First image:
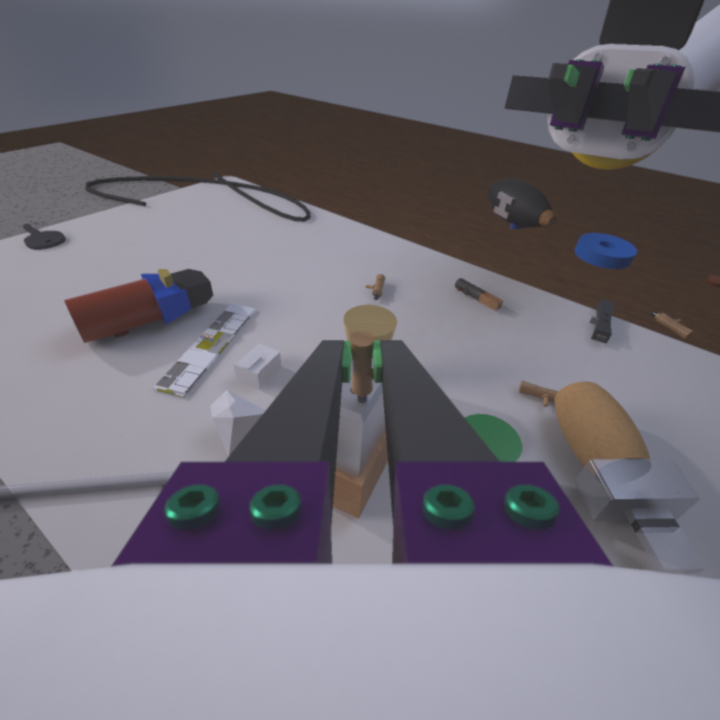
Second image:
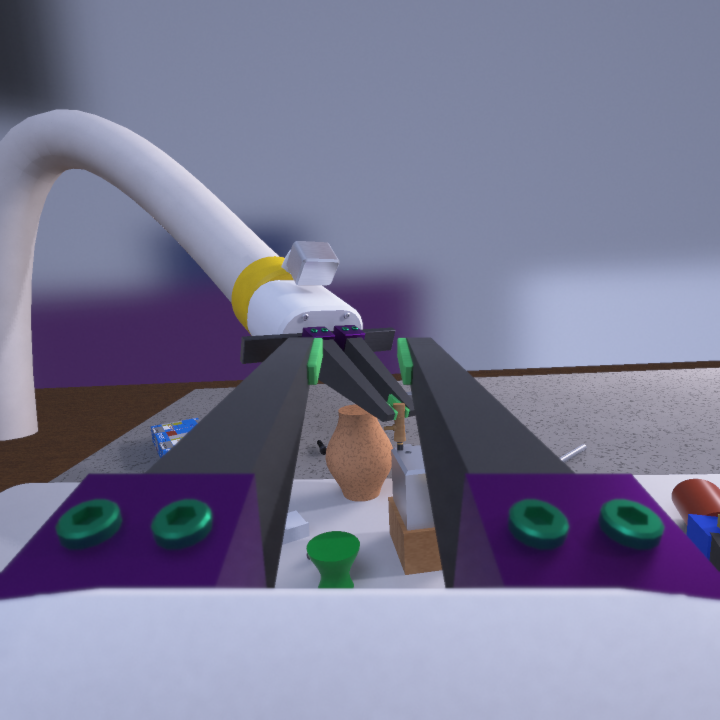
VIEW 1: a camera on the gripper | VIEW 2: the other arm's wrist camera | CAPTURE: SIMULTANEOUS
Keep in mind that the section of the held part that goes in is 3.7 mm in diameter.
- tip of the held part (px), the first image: [362, 399]
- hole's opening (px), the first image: [356, 390]
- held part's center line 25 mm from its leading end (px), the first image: [362, 344]
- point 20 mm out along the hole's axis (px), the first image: [358, 345]
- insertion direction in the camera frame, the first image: [-0.05, 0.75, 0.66]
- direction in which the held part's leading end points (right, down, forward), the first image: [0.00, 0.71, 0.70]
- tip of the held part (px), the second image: [400, 449]
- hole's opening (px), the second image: [408, 452]
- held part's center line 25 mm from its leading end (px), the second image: [399, 407]
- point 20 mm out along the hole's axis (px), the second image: [406, 419]
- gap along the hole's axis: 0.7 mm
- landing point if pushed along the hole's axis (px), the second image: [400, 450]
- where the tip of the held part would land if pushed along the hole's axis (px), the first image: [362, 400]
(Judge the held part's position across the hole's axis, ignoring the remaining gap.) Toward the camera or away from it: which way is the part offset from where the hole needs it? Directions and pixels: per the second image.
Away
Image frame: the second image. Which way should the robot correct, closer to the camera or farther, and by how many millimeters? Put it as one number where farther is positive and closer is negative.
-2.5 mm
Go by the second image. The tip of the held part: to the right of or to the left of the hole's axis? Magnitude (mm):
left, 4.5 mm
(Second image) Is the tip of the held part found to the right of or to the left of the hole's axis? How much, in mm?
left, 4.5 mm
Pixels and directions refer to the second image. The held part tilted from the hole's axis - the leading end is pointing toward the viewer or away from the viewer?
toward
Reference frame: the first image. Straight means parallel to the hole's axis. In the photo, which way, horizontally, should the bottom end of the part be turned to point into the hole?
Left
